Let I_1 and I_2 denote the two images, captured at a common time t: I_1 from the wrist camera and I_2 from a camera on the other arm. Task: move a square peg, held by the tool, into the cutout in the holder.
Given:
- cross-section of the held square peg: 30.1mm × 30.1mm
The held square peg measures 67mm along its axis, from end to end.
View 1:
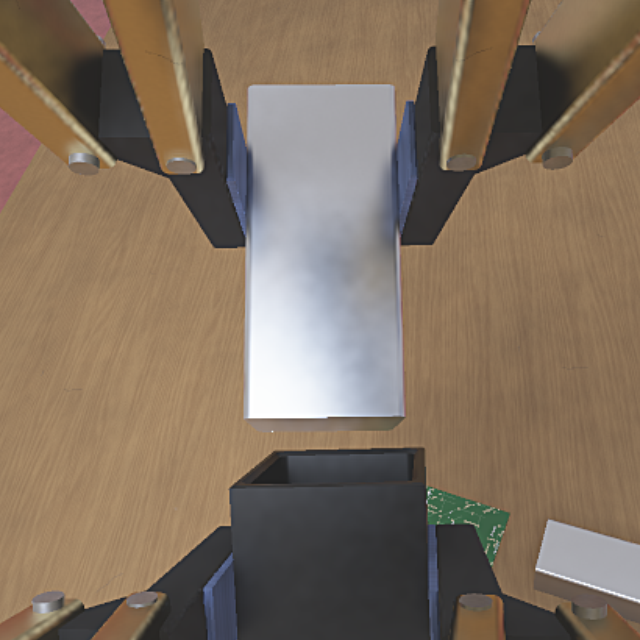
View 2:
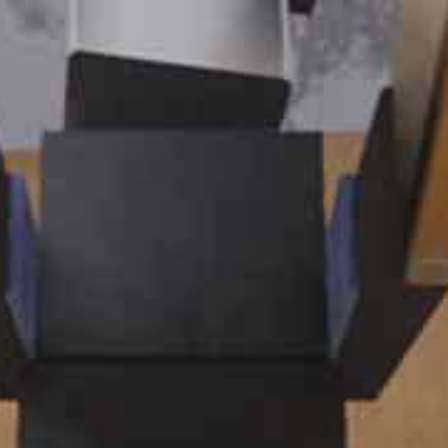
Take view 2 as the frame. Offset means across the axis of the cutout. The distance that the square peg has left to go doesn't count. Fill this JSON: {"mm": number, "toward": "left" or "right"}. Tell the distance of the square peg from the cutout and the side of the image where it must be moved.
{"mm": 2.2, "toward": "right"}
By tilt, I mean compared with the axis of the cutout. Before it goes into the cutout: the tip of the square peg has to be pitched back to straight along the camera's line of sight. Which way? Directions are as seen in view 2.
Away from the lens
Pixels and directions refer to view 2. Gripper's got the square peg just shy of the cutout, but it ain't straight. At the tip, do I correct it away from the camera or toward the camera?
Away
